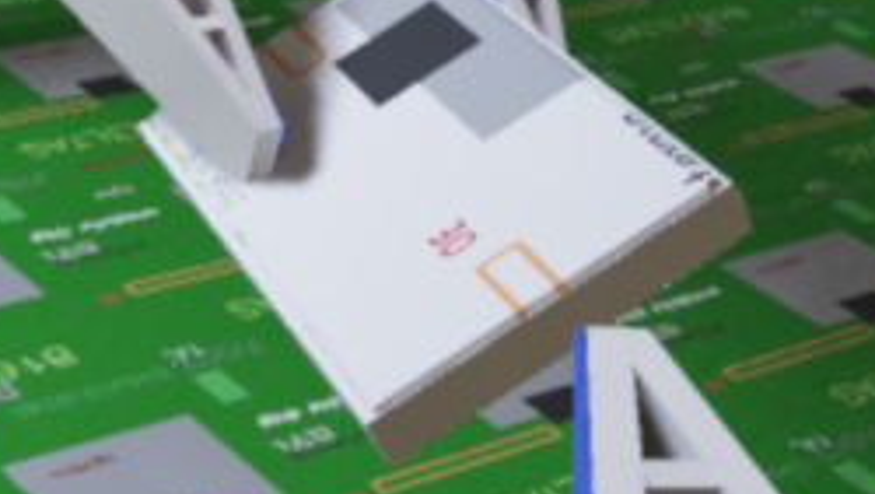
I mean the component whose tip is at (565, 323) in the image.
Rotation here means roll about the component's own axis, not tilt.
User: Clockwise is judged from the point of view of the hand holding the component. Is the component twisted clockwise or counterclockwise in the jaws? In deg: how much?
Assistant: 28 degrees clockwise

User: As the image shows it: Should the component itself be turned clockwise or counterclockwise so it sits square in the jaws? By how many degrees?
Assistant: 28 degrees clockwise

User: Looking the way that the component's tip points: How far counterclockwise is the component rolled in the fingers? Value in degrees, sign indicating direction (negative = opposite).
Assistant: -28

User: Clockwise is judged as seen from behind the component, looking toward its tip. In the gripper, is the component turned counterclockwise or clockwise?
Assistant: Clockwise
